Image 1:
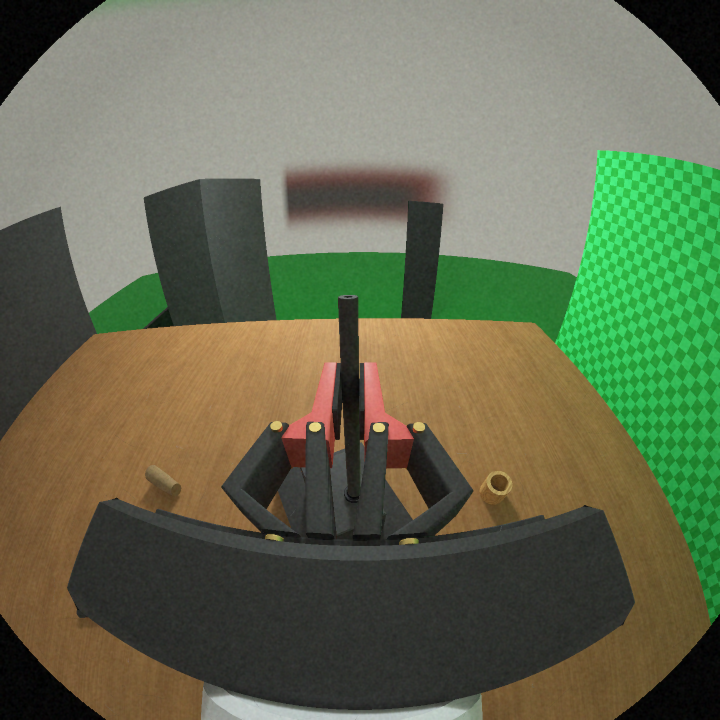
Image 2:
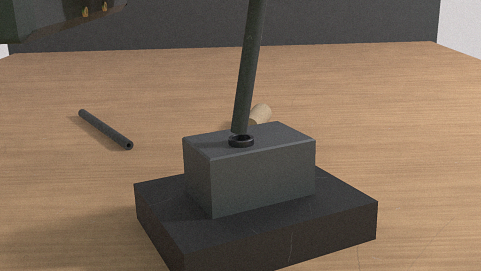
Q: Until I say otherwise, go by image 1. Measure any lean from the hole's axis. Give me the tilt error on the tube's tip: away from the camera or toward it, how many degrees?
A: Toward the camera, 9.8°
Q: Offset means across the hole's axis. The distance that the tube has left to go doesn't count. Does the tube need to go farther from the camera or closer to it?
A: Farther from the camera, by 1.3 mm.
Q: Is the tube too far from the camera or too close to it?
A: Too close to the camera, by 1.3 mm.
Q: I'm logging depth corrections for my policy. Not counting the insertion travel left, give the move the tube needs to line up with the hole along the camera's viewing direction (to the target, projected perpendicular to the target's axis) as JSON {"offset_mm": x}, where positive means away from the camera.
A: {"offset_mm": 1.3}
